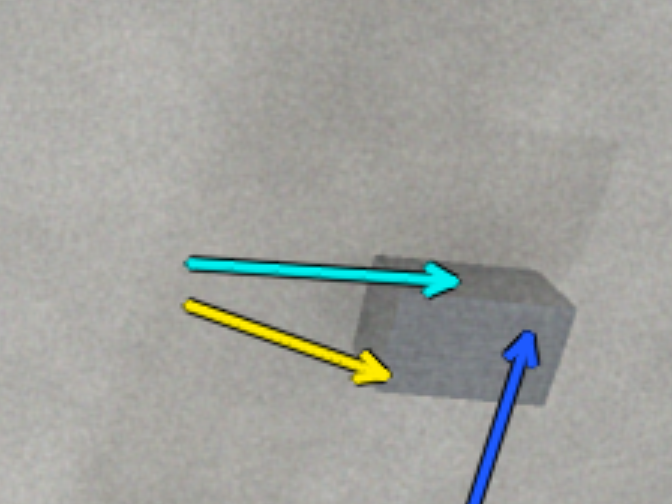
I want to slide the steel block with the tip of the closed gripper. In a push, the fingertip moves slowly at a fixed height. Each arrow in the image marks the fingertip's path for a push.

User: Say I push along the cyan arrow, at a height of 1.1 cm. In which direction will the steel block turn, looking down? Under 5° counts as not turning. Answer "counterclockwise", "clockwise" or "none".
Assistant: clockwise
